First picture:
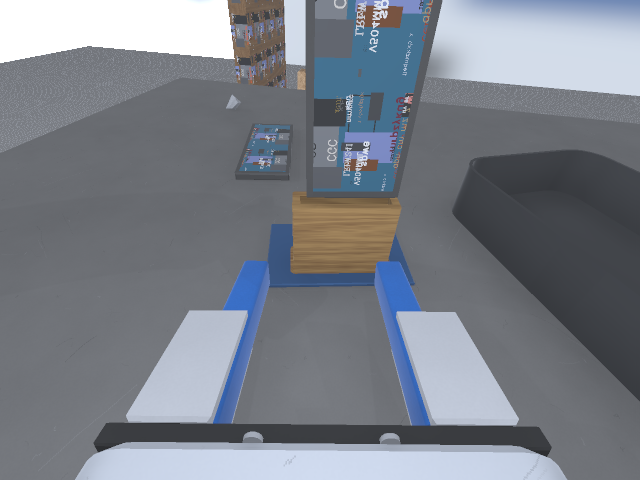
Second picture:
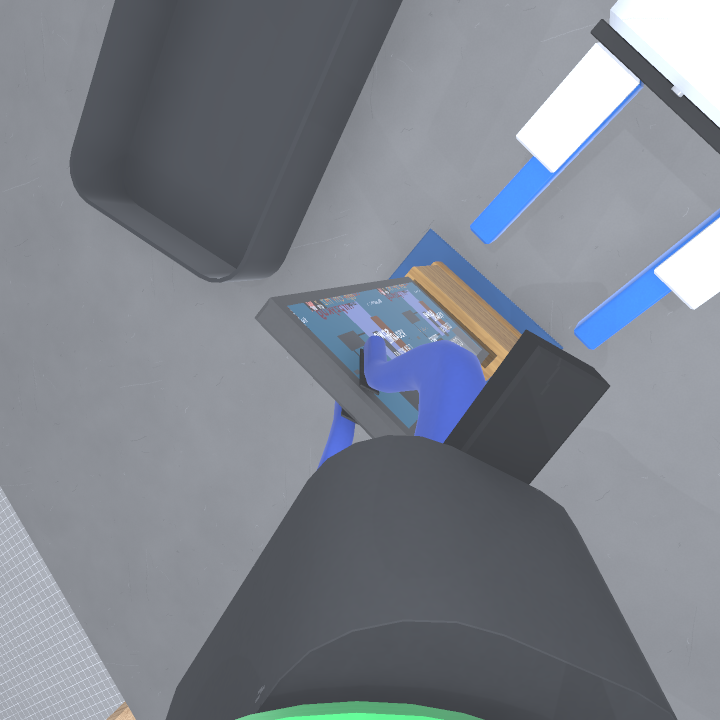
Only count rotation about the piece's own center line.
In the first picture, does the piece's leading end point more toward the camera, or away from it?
Away

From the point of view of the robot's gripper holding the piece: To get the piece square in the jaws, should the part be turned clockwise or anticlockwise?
Anticlockwise
